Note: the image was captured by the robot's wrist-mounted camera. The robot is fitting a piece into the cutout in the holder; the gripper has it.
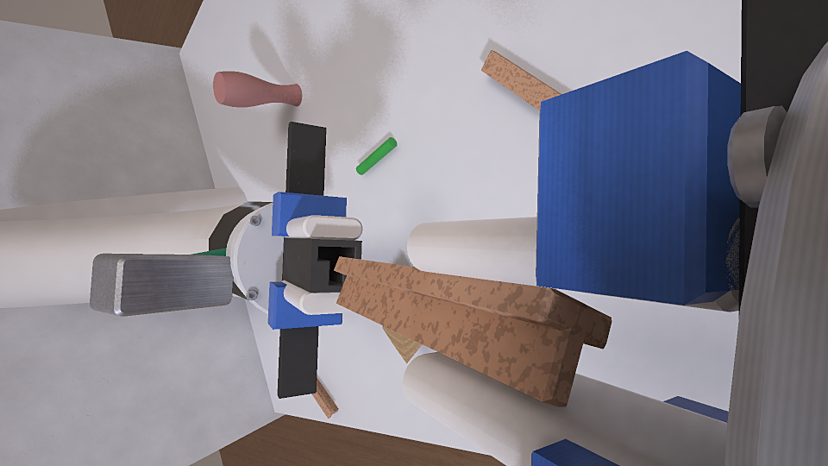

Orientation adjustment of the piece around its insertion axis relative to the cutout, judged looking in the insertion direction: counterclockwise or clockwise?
counterclockwise
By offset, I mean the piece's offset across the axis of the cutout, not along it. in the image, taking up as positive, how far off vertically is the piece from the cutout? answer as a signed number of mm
-5 mm
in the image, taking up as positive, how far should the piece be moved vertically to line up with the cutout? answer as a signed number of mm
+5 mm
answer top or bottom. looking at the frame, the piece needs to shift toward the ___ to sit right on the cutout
top
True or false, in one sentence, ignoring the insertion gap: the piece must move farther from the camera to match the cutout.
True, it must move farther from the camera.
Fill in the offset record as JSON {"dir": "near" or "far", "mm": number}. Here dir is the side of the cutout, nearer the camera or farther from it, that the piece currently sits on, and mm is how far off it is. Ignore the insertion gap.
{"dir": "near", "mm": 3}
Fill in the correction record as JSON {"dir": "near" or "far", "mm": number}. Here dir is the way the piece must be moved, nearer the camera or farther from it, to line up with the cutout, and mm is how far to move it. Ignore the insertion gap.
{"dir": "far", "mm": 3}
